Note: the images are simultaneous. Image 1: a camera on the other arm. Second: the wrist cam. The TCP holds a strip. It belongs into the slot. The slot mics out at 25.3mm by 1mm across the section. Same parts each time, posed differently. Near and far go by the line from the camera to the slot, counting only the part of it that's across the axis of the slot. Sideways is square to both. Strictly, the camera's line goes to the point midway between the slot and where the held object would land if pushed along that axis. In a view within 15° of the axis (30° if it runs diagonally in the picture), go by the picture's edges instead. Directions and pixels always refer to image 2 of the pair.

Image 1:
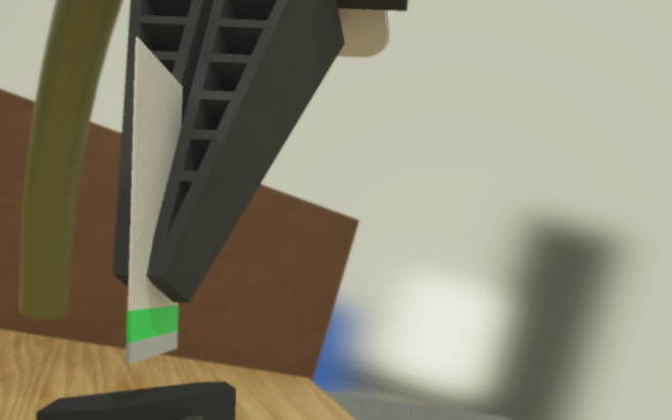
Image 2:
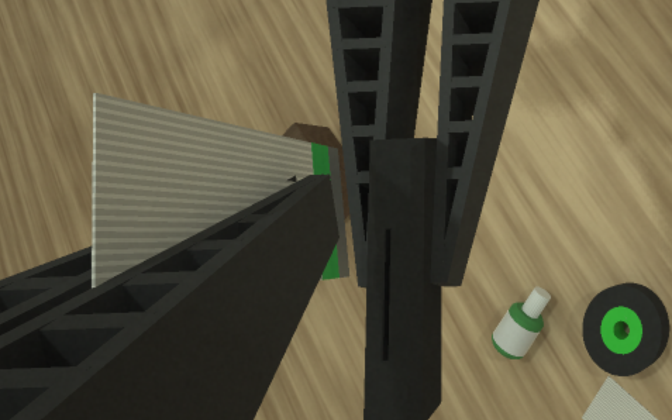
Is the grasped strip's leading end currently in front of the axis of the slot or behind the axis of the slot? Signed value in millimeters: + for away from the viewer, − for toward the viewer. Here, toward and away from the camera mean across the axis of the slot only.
0.4
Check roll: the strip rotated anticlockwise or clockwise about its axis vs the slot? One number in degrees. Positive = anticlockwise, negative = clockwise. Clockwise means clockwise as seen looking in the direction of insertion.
11
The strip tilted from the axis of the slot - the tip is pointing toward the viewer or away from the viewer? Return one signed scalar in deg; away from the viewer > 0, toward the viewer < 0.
-2
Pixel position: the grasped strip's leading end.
(342, 211)
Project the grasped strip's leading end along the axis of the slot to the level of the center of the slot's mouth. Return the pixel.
(357, 207)
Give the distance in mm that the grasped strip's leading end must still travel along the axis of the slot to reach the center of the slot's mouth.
7.5 mm

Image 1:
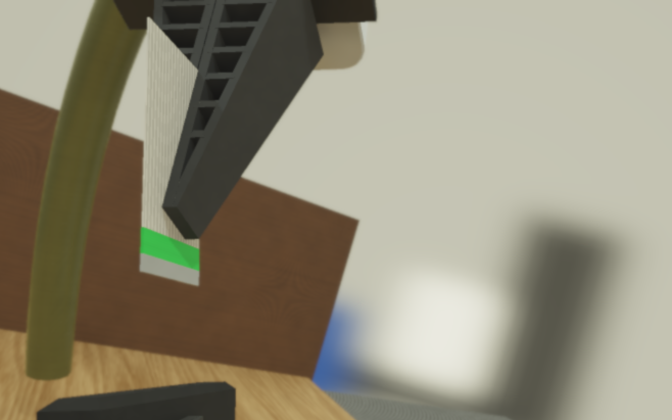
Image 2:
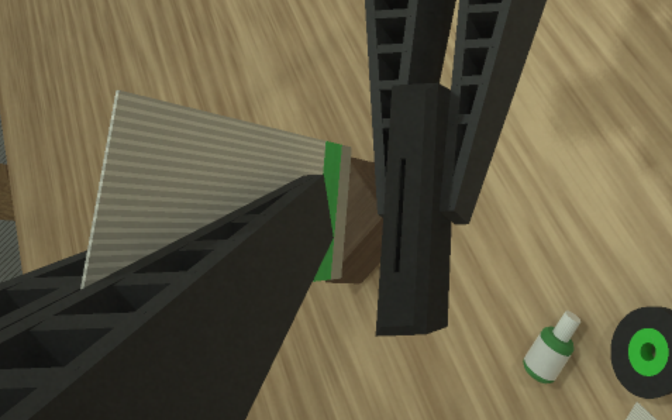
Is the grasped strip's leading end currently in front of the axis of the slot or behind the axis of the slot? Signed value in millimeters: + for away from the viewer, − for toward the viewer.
0.0
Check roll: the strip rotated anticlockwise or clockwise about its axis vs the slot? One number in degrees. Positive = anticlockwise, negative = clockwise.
0
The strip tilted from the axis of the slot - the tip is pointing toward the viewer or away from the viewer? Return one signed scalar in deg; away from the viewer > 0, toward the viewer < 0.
0
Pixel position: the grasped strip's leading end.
(345, 211)
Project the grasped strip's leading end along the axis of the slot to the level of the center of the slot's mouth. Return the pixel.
(399, 214)
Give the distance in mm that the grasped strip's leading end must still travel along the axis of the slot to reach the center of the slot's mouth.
26.1 mm

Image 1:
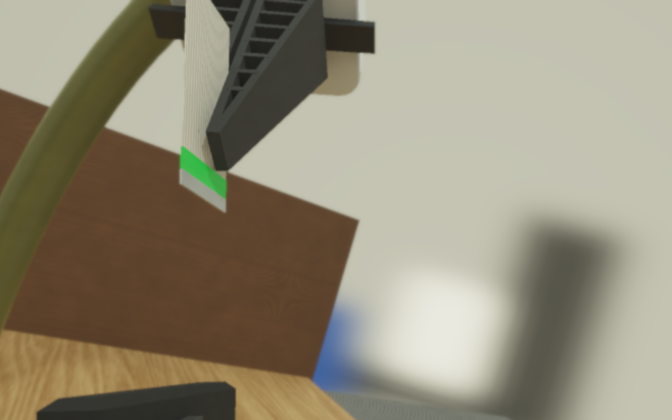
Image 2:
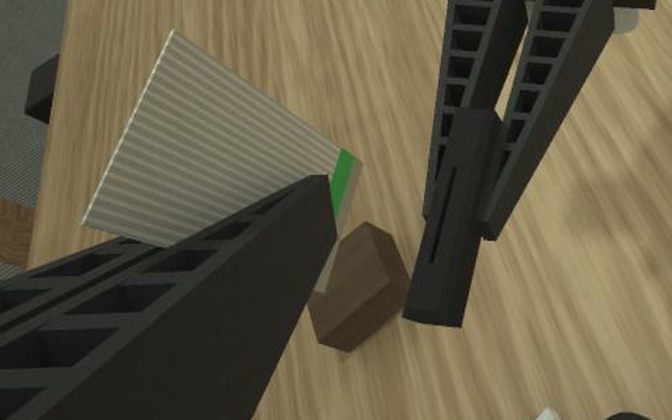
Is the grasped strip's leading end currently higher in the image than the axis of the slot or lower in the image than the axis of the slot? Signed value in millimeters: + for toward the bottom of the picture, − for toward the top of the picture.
14.8
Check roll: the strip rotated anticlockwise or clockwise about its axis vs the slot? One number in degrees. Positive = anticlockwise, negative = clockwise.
0
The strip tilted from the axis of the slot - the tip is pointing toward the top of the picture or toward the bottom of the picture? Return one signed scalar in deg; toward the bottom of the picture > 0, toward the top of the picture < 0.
-1
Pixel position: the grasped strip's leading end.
(343, 225)
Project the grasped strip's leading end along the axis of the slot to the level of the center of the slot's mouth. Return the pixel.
(427, 271)
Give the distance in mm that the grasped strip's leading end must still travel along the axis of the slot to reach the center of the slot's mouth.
50.7 mm

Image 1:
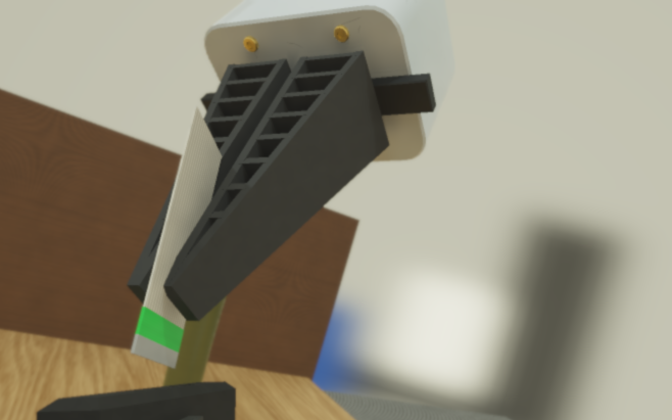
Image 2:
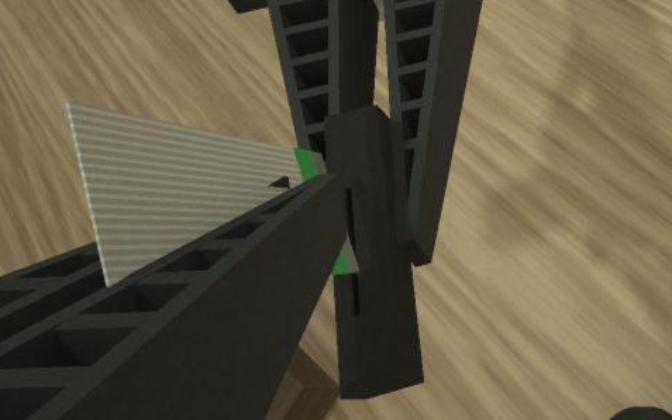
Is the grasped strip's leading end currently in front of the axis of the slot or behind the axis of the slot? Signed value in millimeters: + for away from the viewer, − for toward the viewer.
4.1
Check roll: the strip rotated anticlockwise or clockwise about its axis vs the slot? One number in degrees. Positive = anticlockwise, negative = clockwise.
10
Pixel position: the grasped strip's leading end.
(338, 211)
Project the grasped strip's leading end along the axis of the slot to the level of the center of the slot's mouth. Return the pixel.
(350, 218)
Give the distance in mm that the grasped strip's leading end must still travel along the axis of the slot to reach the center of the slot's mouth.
6.3 mm

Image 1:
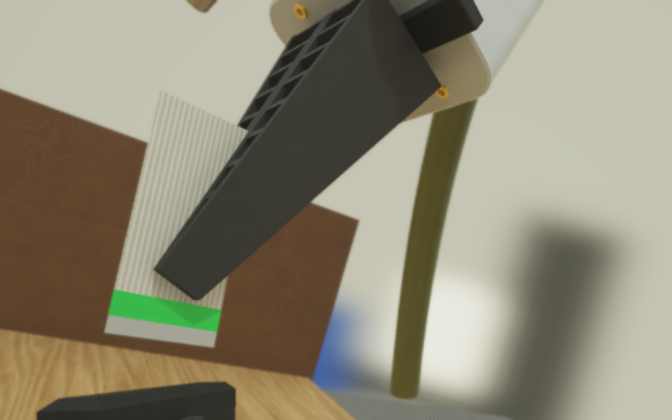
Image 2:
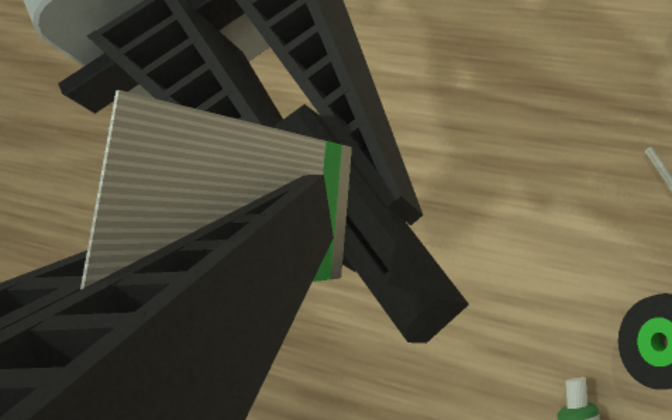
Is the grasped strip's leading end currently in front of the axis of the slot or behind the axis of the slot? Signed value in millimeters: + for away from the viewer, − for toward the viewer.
-2.1
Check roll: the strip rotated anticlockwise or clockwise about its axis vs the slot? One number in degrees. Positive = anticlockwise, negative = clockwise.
-41
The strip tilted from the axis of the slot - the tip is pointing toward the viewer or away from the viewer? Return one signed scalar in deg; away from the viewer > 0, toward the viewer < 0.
-1
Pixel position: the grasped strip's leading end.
(345, 211)
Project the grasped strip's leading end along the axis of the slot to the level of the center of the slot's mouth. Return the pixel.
(365, 220)
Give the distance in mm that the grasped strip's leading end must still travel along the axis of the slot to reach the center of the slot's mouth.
11.3 mm
